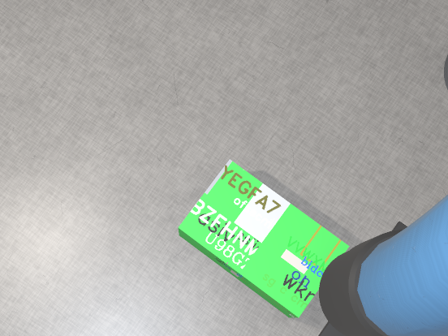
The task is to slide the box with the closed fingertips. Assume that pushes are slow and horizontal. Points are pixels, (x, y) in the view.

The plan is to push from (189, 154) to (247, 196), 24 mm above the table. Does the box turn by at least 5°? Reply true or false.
true
